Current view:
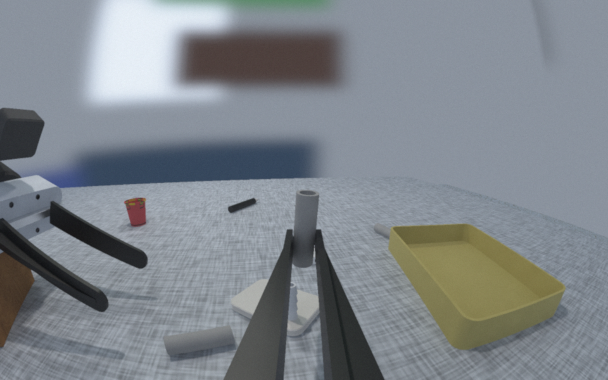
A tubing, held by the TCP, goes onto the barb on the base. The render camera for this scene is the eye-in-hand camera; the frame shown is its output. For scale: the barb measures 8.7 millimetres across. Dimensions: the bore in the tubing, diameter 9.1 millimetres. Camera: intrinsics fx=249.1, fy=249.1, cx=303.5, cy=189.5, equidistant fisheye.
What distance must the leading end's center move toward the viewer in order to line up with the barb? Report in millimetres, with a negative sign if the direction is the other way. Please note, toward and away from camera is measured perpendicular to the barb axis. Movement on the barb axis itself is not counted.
-2.4

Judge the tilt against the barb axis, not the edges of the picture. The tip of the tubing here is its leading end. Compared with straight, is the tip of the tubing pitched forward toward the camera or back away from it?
The tip is pitched back away from the camera.

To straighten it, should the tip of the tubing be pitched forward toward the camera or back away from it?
The tip should be pitched forward toward the camera.

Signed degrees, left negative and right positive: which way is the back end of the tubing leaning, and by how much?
+4°

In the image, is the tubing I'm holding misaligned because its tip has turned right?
No

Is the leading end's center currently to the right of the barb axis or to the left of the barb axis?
right

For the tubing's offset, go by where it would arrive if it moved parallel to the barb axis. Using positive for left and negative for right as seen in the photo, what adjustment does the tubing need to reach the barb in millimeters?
+7.3 mm
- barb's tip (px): x=290, y=284
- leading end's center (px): x=302, y=262
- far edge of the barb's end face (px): x=290, y=282
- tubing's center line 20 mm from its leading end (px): x=304, y=233
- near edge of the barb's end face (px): x=290, y=287
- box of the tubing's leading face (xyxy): [291, 257, 312, 268]
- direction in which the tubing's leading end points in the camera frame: [-0.07, 0.96, 0.26]
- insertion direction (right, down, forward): [-0.01, 0.98, 0.20]
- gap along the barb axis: 18.0 mm
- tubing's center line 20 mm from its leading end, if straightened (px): x=302, y=232
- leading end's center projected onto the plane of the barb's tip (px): x=302, y=286
